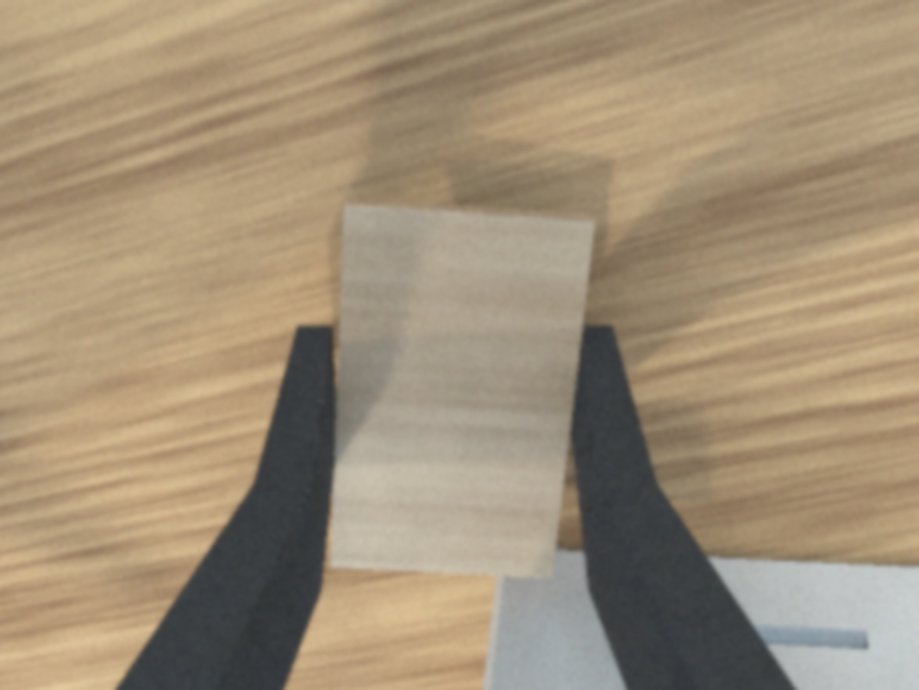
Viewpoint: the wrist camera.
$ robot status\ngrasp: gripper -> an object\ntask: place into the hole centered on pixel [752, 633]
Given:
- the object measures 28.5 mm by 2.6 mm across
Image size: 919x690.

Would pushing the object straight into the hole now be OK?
No. Tilt the object's rear end 6 degrees to the left and 10 degrees nearer to the camera, pivoting on its leading end. Turn it 7 degrees clockwise, as seen from its rear end. Move the object 40.4 mm to the right. Then guide it straight in.

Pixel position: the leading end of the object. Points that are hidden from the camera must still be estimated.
[441, 567]

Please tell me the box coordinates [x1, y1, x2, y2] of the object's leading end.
[330, 555, 551, 579]

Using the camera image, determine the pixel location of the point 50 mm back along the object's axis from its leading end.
[469, 209]

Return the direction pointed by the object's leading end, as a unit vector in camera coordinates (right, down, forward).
[-0.07, 0.91, 0.41]

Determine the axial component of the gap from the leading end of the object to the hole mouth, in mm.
10.5 mm

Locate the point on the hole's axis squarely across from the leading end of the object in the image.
[758, 576]

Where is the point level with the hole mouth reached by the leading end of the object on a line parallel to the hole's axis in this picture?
[446, 623]

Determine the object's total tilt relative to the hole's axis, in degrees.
11 degrees
